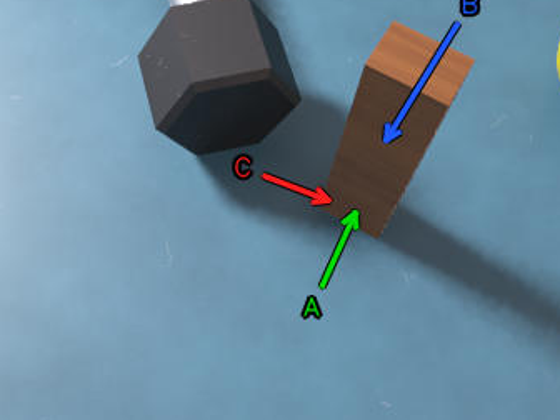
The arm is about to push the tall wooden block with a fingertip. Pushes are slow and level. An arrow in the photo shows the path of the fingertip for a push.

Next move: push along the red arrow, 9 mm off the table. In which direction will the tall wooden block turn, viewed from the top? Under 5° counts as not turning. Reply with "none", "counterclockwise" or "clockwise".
counterclockwise
